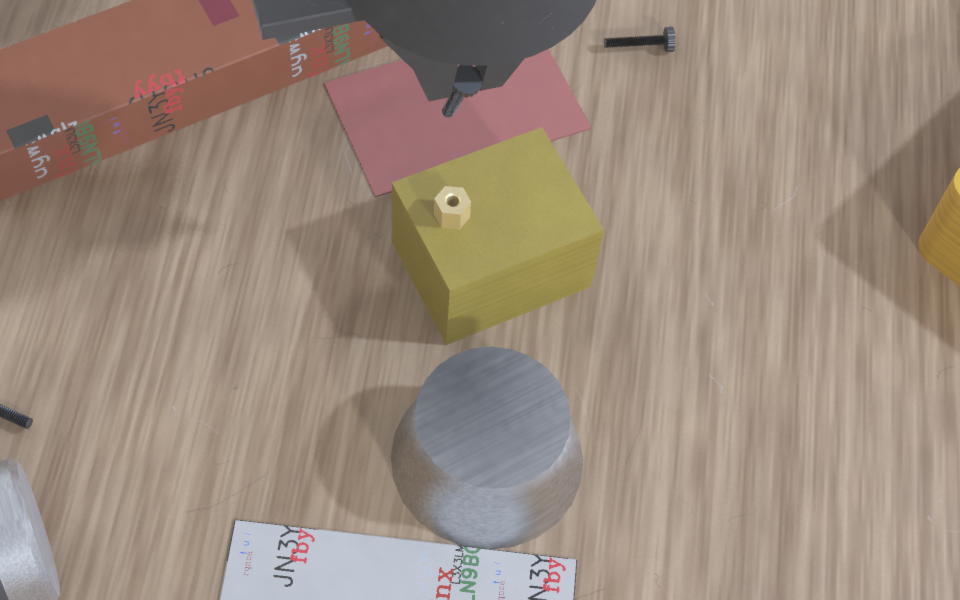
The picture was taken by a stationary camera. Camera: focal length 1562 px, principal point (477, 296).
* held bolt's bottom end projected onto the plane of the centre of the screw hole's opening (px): (444, 176)
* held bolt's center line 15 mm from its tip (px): (458, 93)
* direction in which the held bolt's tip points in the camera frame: [-0.23, 0.25, 0.94]
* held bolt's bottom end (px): (448, 111)
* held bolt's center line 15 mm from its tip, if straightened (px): (449, 82)
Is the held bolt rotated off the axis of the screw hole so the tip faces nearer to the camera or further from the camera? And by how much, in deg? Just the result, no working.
14 degrees further
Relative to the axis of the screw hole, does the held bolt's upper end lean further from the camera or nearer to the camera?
nearer
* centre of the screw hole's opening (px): (452, 200)
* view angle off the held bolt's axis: 25 degrees
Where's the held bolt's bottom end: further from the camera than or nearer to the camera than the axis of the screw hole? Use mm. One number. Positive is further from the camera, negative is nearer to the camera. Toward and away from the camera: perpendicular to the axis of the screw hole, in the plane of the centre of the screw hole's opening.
9.0
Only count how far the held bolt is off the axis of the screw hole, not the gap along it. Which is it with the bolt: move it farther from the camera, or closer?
Move it closer to the camera, 9.0 mm.
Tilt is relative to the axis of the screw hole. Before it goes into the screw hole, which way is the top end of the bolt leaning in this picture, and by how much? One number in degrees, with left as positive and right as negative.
-11°
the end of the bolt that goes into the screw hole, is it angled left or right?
left
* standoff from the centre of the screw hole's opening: 35.5 mm
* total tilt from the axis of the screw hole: 18 degrees
